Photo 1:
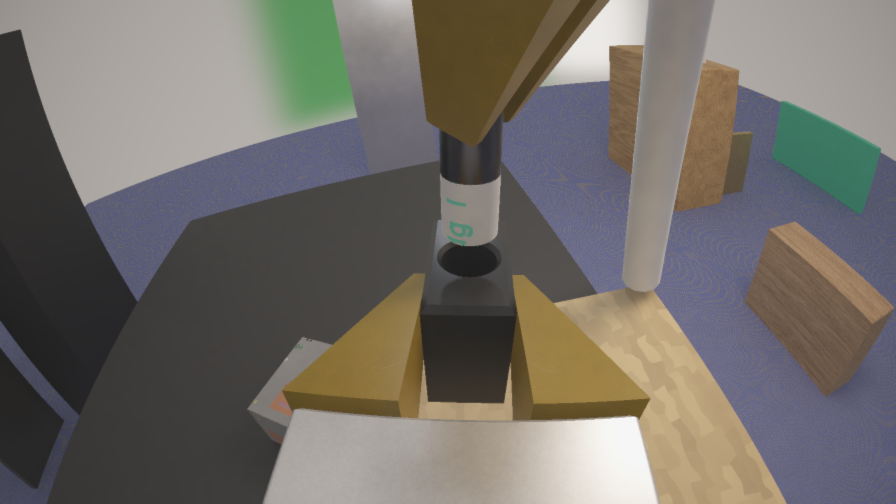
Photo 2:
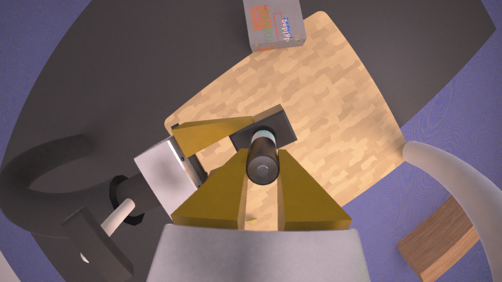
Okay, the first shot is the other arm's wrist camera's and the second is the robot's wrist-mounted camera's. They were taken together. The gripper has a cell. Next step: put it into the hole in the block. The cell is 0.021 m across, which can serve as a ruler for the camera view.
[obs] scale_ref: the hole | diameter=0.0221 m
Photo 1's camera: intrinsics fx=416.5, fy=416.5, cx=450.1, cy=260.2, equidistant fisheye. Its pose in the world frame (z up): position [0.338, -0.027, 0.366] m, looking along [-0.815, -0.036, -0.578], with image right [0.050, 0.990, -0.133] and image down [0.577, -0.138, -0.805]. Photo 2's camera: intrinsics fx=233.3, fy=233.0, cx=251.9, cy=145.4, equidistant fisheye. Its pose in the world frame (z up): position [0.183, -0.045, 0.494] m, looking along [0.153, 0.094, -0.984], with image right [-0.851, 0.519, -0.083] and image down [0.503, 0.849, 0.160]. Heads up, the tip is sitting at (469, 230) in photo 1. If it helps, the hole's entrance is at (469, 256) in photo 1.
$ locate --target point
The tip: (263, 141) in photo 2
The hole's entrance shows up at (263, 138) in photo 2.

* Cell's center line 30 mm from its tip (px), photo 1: (470, 156)
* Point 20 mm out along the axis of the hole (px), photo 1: (469, 212)
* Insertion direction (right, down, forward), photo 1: [0.01, 0.79, 0.61]
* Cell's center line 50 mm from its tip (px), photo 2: (263, 159)
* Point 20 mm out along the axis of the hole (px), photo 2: (263, 143)
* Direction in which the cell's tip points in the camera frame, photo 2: [0.05, -0.28, 0.96]
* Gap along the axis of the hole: 12.1 mm
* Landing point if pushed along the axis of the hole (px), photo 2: (263, 138)
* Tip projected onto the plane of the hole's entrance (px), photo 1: (469, 256)
